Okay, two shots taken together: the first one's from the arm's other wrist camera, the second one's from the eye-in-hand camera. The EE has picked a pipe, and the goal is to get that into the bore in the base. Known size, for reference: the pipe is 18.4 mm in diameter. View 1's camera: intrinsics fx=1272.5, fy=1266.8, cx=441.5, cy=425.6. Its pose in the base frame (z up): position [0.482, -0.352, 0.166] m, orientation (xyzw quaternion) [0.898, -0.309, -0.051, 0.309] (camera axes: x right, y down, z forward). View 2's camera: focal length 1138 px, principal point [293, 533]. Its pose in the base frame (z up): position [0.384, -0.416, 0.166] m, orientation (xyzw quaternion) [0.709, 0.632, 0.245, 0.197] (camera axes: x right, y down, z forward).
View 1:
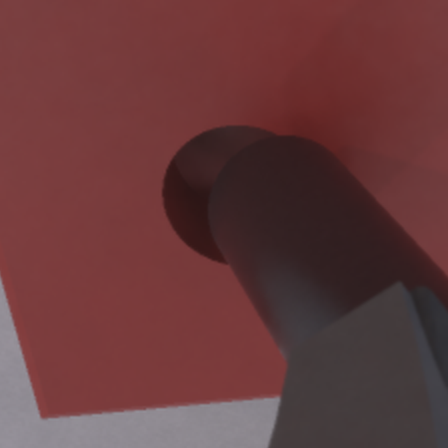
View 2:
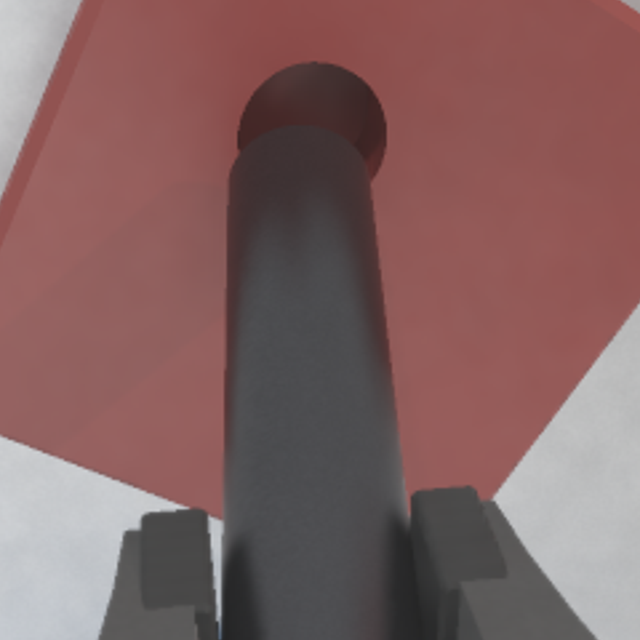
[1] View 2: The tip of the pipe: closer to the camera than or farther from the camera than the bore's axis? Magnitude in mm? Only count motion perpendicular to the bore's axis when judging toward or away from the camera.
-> 3.8 mm farther
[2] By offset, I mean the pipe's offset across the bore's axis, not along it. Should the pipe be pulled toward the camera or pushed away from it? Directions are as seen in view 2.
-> pulled
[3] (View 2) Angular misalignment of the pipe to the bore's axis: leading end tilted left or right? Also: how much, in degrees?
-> 9 degrees right
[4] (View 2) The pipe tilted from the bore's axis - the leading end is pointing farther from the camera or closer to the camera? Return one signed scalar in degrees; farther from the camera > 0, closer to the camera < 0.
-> -14
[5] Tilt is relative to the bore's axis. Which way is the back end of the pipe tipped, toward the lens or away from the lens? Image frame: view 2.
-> Away from the lens
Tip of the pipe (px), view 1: [282, 208]
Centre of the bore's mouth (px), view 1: [241, 198]
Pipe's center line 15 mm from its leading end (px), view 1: [316, 253]
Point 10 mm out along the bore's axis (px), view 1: [239, 235]
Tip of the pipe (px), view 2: [299, 189]
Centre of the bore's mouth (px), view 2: [312, 141]
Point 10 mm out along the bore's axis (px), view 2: [321, 166]
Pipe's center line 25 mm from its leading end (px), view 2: [305, 319]
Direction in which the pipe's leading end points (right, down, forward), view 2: [-0.03, -0.78, 0.62]
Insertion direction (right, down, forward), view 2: [-0.10, -0.59, 0.80]
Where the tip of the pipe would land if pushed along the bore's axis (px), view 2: [295, 177]
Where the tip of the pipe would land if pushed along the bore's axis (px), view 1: [282, 192]
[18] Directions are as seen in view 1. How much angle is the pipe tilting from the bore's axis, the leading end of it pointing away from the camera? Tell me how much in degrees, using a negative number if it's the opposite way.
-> 7
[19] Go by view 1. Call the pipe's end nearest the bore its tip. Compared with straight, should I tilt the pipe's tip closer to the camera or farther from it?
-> Closer to the camera.
